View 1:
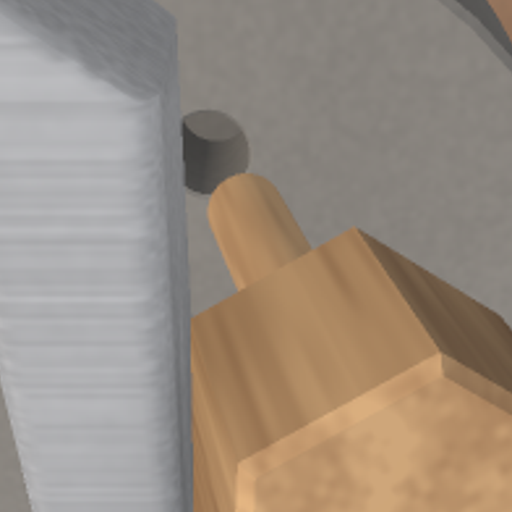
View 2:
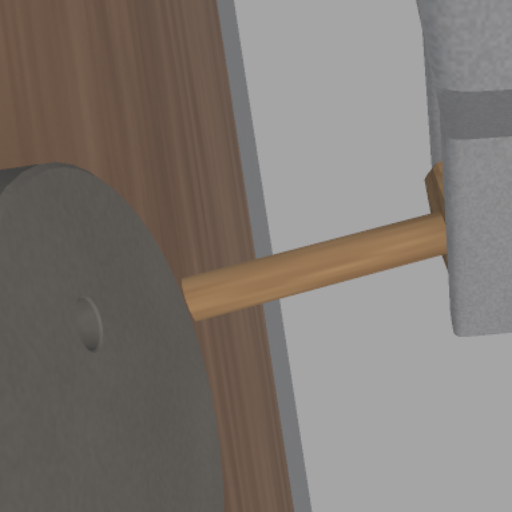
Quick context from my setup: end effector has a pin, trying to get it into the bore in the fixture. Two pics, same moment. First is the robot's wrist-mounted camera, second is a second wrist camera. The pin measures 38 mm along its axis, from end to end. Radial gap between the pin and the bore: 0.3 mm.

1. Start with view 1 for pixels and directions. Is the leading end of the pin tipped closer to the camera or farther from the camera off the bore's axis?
Farther
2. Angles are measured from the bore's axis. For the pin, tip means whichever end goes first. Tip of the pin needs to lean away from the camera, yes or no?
No
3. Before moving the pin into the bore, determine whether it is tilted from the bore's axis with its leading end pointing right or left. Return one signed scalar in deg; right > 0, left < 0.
-10
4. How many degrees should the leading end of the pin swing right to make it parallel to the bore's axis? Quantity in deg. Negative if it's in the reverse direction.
10
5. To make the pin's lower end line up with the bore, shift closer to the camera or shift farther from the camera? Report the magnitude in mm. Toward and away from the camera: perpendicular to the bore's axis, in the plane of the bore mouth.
Closer, 0.3 mm
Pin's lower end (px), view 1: (245, 211)
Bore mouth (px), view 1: (208, 155)
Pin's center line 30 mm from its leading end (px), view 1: (366, 453)
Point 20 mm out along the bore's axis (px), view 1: (192, 280)
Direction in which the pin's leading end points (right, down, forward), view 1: [-0.18, -0.52, 0.83]
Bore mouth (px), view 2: (89, 324)
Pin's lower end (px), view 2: (189, 299)
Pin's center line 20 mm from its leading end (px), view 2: (396, 244)
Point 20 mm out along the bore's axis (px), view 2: (311, 290)
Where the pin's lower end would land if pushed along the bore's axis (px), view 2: (98, 313)
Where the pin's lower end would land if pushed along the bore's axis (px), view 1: (248, 164)
